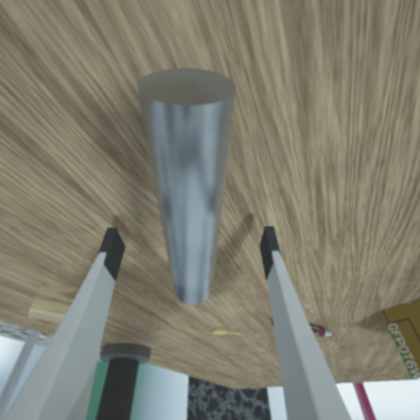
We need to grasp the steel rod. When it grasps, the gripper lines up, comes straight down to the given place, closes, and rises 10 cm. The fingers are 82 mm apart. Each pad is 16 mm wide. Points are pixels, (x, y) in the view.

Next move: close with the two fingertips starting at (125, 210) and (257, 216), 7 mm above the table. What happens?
It's held firmly, and lifts cleanly.
